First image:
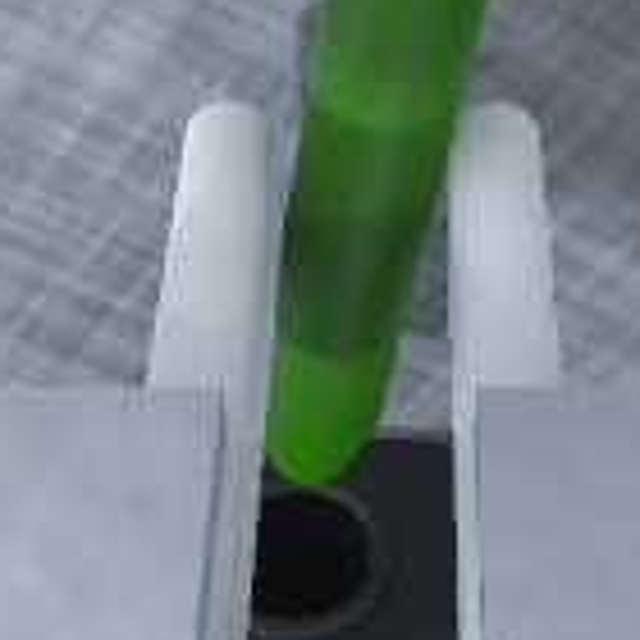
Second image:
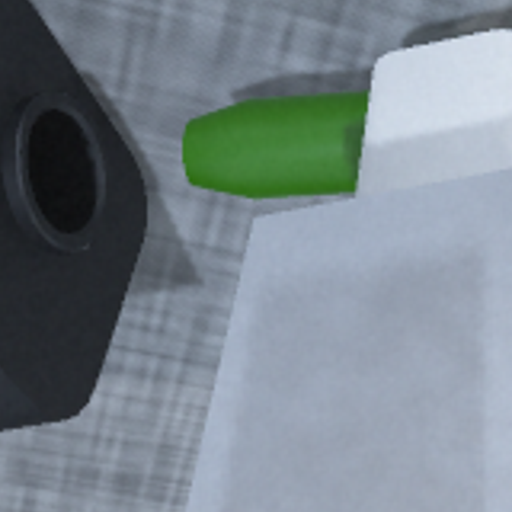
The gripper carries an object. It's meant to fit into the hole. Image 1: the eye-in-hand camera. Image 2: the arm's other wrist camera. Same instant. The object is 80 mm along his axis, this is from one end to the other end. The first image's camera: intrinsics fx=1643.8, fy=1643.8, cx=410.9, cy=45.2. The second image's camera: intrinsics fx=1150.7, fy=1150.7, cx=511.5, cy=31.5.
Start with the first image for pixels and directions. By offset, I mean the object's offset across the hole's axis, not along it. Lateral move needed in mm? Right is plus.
-2.0 mm
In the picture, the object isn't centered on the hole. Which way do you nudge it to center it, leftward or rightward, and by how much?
Leftward, 2.0 mm
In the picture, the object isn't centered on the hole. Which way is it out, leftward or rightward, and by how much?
Rightward, 2.0 mm
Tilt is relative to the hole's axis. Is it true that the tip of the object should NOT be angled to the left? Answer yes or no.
yes
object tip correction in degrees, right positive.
10
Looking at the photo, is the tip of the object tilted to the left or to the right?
To the left.
